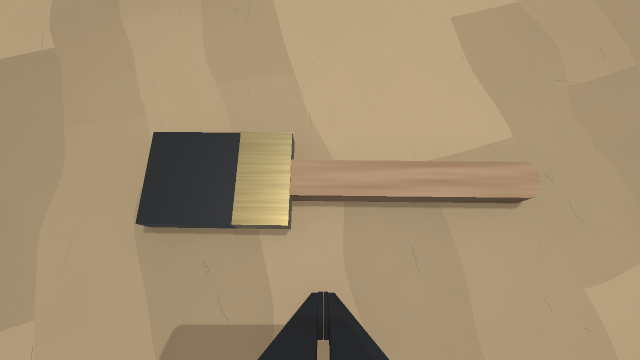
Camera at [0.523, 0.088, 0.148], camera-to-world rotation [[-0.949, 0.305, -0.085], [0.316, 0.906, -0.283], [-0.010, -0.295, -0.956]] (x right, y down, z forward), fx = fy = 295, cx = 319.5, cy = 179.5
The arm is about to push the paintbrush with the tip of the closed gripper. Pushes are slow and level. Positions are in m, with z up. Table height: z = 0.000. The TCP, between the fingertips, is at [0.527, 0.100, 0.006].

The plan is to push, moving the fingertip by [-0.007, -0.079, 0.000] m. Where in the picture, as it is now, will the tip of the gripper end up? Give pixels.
[287, 141]

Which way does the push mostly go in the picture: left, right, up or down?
up

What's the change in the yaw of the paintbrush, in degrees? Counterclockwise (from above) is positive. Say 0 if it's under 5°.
0
